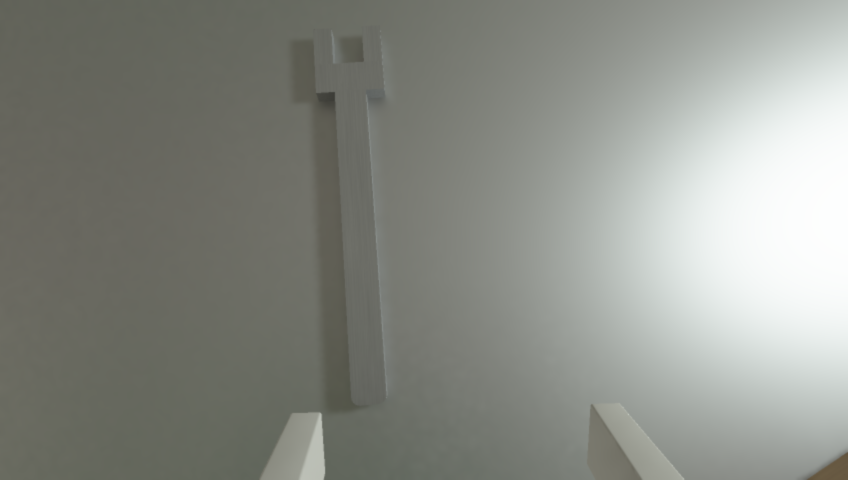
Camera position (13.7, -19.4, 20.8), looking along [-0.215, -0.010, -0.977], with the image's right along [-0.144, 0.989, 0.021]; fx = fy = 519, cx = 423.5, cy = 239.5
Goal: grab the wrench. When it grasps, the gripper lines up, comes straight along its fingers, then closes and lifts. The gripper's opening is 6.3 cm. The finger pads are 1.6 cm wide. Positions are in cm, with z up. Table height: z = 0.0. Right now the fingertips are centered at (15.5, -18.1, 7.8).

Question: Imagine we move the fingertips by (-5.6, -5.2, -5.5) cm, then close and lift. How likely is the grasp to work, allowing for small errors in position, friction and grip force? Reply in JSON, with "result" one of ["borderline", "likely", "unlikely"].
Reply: {"result": "unlikely"}
